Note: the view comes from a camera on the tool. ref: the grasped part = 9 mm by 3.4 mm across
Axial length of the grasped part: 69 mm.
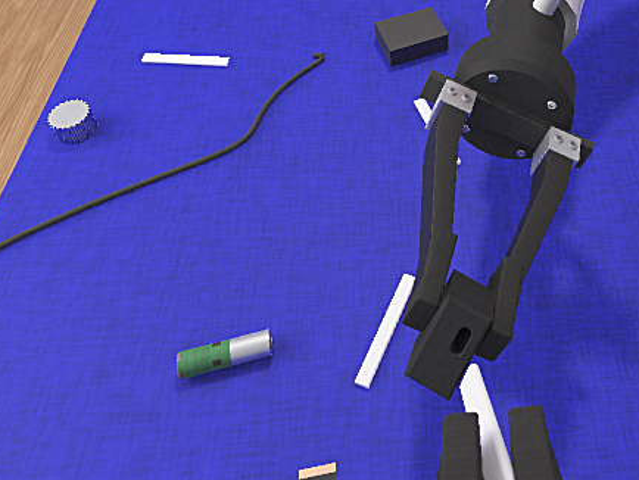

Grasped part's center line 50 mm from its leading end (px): [493, 460]
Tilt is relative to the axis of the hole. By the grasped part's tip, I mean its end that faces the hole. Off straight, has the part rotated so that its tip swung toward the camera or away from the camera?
Away from the camera
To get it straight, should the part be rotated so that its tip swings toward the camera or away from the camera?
Toward the camera
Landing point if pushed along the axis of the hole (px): [473, 342]
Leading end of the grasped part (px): [469, 377]
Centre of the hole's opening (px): [460, 341]
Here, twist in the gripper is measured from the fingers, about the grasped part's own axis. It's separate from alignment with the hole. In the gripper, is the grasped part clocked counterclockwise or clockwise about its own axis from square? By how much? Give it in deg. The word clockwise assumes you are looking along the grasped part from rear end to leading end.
Clockwise, 31.6°
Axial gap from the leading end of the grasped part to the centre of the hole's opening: 26.0 mm
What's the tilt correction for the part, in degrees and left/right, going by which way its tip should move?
9.5° right
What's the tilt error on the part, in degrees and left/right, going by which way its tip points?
9.5° left
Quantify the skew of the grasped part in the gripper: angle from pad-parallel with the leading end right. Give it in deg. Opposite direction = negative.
-7.0
